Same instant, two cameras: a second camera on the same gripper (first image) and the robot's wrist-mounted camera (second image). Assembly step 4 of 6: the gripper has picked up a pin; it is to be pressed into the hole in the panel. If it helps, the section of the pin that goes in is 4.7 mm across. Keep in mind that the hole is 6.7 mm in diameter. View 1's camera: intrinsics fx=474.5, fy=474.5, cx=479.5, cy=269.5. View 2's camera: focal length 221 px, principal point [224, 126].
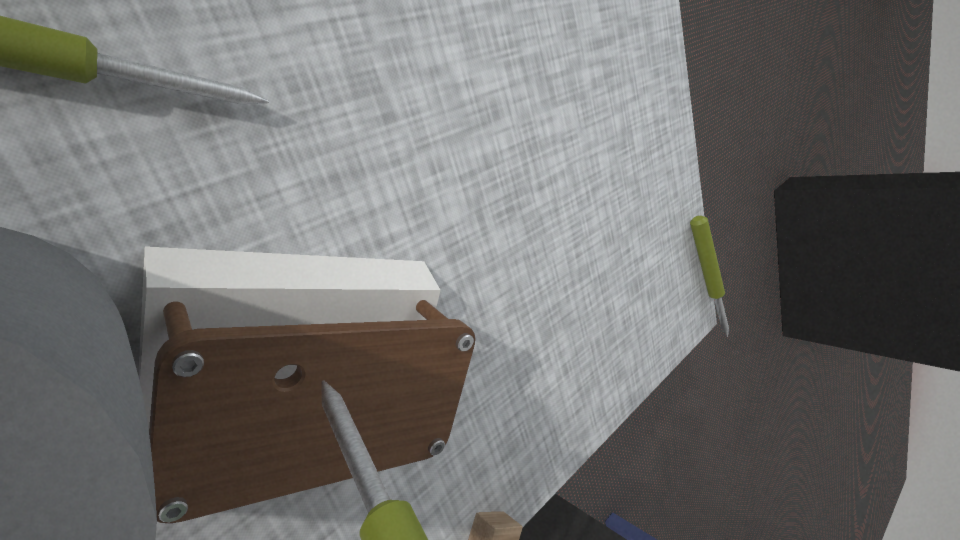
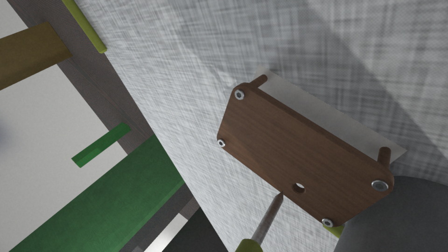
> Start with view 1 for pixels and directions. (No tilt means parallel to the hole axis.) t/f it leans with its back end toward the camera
false
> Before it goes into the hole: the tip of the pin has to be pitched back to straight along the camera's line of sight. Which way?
Away from the lens
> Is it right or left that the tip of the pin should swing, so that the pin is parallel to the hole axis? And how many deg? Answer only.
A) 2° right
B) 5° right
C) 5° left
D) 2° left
C
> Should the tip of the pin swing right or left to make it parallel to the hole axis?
Left
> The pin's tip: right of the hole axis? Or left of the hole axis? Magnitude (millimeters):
6.2 mm right
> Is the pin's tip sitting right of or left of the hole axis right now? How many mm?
6.2 mm right
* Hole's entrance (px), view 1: [289, 377]
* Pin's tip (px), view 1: [323, 381]
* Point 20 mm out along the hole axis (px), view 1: [315, 425]
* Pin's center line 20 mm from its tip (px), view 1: [350, 441]
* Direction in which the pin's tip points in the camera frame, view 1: [-0.52, -0.48, 0.70]
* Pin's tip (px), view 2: [283, 191]
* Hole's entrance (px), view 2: [298, 188]
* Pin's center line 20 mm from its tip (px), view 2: [269, 215]
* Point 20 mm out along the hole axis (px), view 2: [284, 214]
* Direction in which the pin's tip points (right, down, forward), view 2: [0.52, -0.36, 0.77]
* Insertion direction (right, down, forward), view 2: [0.58, -0.45, 0.68]
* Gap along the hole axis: 6.5 mm
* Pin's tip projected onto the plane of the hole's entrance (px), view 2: [287, 184]
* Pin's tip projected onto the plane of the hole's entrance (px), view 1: [314, 368]
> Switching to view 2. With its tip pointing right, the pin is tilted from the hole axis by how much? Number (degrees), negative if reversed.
-2
